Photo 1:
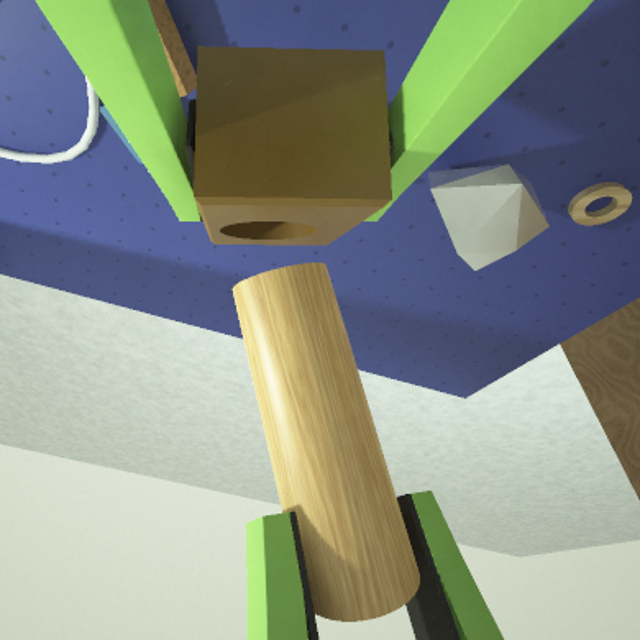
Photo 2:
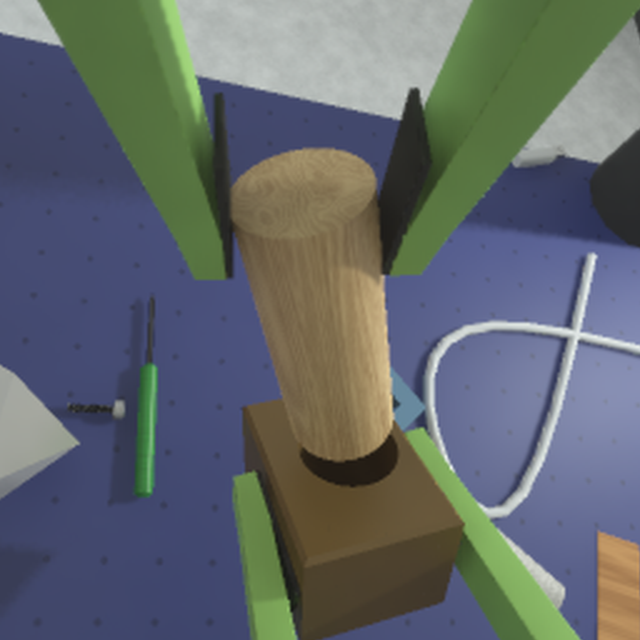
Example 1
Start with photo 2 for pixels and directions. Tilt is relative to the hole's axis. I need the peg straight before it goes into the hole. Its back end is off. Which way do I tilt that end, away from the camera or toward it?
Away from the camera.
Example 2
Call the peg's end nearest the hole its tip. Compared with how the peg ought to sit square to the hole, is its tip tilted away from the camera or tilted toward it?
Away from the camera
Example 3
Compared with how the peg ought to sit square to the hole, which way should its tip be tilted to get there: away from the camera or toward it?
Toward it
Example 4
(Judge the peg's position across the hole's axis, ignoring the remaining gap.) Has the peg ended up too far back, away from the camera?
No
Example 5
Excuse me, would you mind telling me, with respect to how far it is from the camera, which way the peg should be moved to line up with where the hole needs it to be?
Farther from the camera
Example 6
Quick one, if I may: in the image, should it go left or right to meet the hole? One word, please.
right
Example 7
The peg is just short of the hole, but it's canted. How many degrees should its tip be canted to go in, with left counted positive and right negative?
+8.1°
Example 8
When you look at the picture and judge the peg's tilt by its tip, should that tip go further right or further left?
The tip should go further left.
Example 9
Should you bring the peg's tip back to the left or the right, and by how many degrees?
The left, 8.1°
